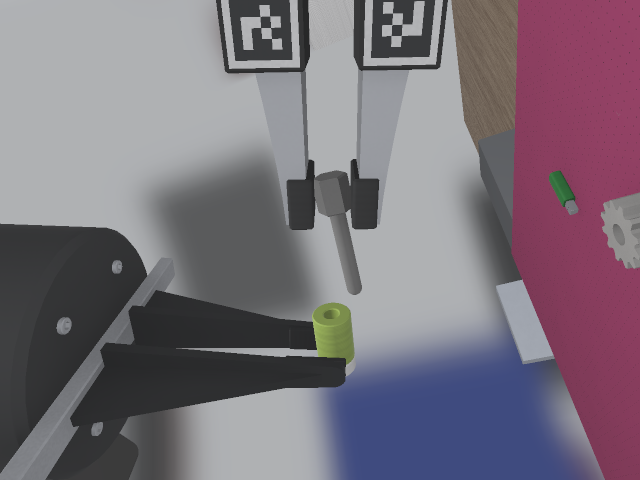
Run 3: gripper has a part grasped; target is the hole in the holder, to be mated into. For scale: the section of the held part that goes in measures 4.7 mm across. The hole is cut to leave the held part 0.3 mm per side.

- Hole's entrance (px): (331, 313)
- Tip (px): (355, 293)
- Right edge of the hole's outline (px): (339, 312)
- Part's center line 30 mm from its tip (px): (335, 204)
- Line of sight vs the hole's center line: 53 degrees
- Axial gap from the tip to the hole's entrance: 10.7 mm
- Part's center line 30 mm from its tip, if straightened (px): (347, 205)
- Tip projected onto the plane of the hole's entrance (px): (358, 320)
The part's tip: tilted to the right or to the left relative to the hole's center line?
Right
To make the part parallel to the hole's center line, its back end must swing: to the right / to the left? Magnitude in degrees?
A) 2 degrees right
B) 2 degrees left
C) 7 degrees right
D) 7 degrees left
C
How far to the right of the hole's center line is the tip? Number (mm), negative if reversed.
8.6
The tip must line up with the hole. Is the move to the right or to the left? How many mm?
Left, 8.6 mm
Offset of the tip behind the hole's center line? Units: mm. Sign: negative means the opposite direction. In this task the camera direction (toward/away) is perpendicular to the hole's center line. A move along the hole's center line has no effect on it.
-5.3
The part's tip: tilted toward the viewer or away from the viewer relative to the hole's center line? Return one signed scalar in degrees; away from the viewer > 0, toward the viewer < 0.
-4
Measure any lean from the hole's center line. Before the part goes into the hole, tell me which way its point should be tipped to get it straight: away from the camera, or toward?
Away
